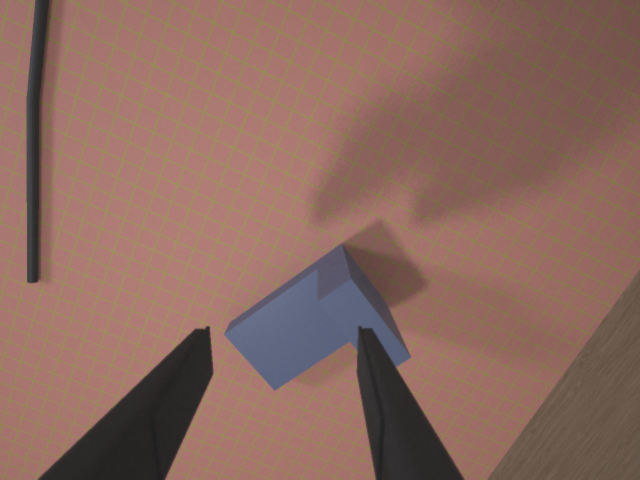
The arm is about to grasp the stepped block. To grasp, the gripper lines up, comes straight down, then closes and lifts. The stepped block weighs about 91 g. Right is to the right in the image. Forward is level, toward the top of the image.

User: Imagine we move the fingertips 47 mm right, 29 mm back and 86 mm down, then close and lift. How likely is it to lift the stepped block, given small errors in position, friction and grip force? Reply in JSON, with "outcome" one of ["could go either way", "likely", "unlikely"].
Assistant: {"outcome": "could go either way"}

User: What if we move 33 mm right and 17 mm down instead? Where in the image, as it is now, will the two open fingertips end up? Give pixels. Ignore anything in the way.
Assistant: [316, 324] and [442, 324]

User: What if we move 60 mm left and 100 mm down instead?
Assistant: [157, 256] and [236, 256]

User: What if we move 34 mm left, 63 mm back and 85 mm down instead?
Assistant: [203, 365] and [281, 365]

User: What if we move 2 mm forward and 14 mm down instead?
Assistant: [222, 322] and [353, 322]

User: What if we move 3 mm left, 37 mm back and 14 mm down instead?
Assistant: [221, 415] and [341, 414]

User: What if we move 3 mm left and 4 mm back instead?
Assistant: [202, 361] and [346, 361]

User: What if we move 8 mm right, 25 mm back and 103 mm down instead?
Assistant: [275, 294] and [350, 294]

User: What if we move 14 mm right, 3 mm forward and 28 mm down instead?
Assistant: [267, 305] and [385, 304]
